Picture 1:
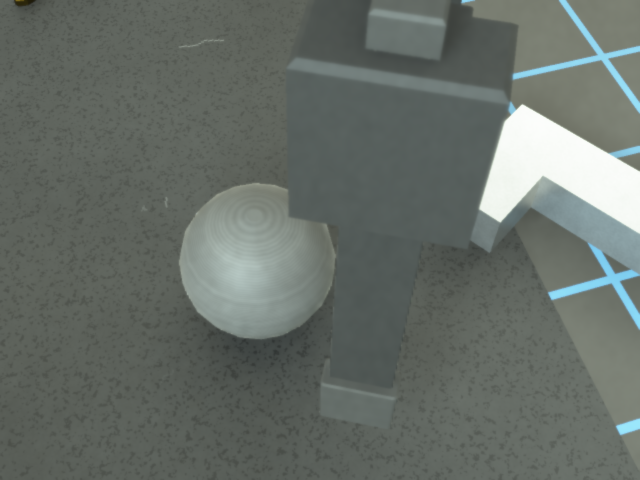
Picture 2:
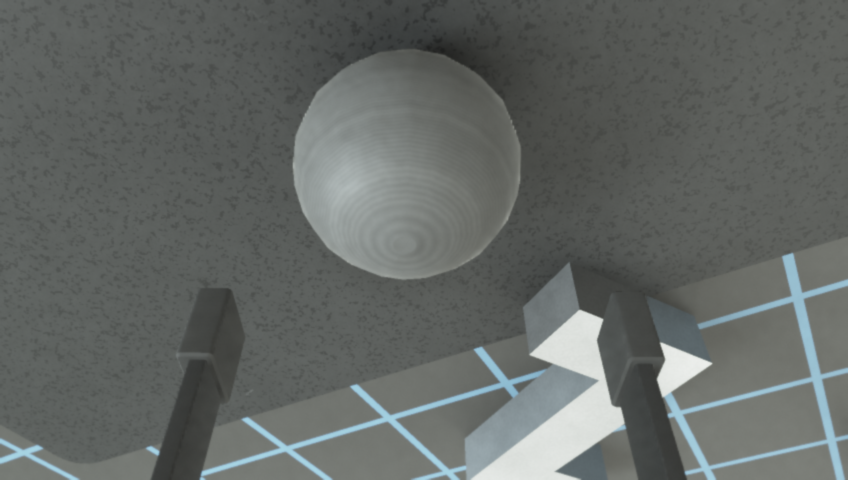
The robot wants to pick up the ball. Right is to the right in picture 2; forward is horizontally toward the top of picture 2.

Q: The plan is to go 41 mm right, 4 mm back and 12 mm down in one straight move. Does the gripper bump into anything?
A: No.
